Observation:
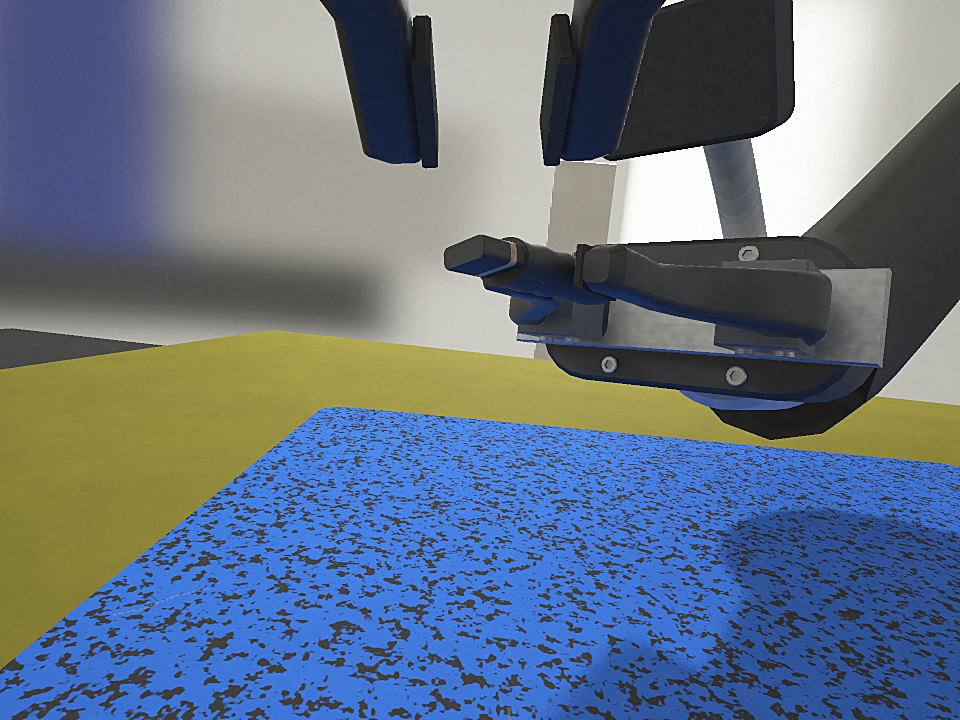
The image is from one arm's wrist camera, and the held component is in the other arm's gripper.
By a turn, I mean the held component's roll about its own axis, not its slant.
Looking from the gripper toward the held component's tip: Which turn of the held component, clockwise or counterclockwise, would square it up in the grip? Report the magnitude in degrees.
counterclockwise, 12.4 deg
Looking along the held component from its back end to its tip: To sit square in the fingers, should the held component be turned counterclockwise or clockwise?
counterclockwise
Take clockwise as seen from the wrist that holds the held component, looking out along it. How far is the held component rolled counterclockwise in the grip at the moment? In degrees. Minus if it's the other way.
-12.4
